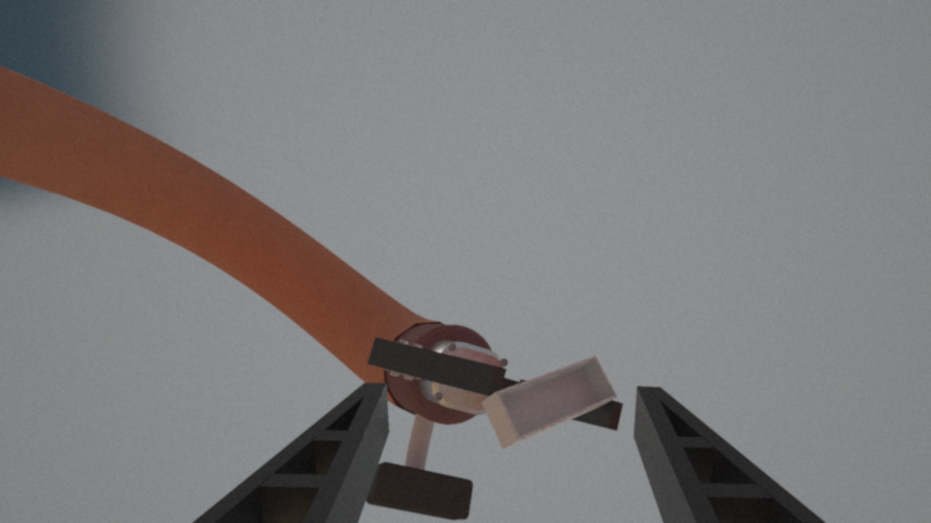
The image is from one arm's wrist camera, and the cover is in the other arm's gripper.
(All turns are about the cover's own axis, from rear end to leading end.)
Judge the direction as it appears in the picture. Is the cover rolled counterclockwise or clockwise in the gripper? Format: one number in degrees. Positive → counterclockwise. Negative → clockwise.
31.9
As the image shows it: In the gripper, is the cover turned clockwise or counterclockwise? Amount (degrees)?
31.9° counterclockwise
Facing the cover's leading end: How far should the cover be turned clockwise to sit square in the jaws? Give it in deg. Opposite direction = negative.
31.9
